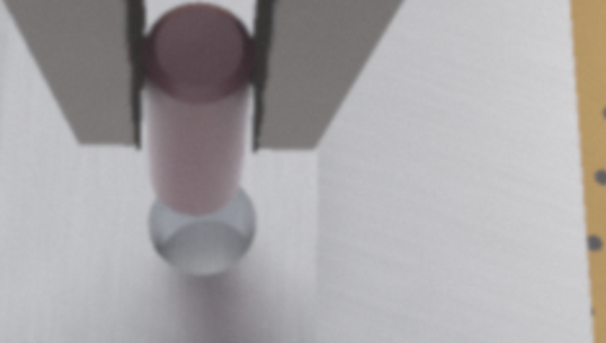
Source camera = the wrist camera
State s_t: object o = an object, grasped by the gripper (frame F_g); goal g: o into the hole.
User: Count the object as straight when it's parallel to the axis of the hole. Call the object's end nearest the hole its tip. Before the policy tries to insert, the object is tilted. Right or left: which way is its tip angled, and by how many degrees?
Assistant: Left, 2.8 degrees
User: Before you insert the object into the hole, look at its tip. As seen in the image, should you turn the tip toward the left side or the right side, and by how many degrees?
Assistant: The right side, 2.8 degrees
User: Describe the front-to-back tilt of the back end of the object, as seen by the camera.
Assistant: Leaning toward the camera
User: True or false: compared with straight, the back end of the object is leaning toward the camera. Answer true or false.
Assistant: true
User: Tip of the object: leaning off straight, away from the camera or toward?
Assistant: Away
